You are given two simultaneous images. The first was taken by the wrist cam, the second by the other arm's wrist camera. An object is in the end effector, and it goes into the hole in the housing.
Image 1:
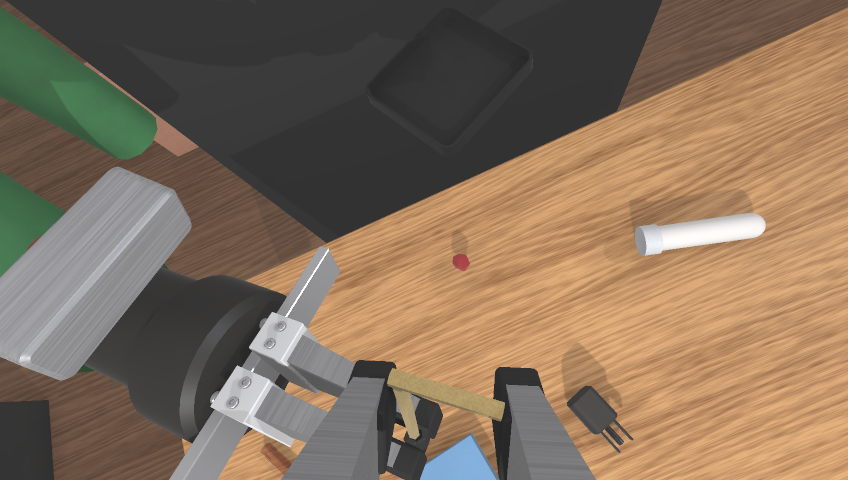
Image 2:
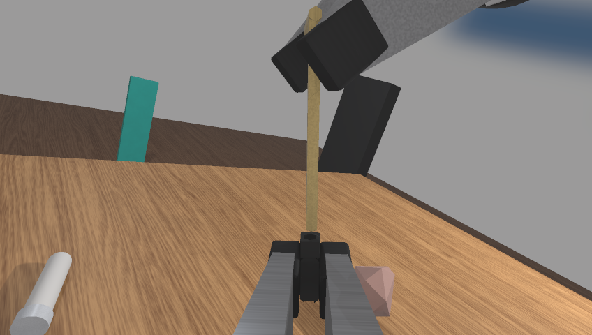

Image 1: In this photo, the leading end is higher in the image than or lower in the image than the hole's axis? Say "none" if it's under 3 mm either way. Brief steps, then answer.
Leading end at (413, 433), hole at (416, 434)
Gap along the axis ≈ 3.1 mm
Pushed straight in, it lands at (414, 434)
Its miss has a component of 0.5 px down in the image
Scale that way ≈ 2.98 px/mm
Offset = 0.5 / 2.98 = 0.2 mm
Answer: none

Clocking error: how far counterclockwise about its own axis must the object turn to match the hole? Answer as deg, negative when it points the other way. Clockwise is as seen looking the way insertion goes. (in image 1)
-5
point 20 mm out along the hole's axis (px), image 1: (413, 423)
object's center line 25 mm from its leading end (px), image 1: (409, 418)
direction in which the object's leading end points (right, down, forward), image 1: [0.03, 0.55, 0.83]
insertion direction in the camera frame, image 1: [0.03, 0.55, 0.83]
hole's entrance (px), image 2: (310, 237)
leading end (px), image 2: (311, 229)
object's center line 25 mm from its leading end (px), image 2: (312, 158)
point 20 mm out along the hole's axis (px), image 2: (311, 181)
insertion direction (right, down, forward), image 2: [0.00, 0.98, 0.22]
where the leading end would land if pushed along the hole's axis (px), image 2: (311, 237)
